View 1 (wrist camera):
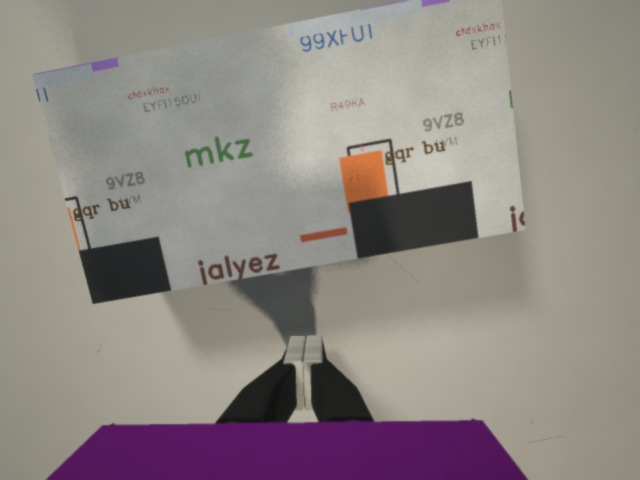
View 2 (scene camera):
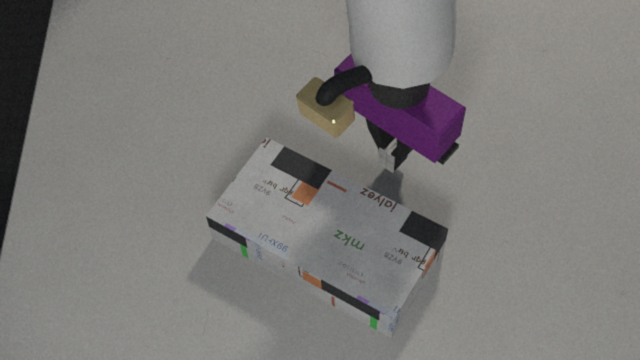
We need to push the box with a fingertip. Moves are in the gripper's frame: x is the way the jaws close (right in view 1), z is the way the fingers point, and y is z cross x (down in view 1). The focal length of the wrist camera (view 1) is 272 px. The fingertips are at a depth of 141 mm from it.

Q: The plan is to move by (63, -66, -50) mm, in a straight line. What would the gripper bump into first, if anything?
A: Nothing
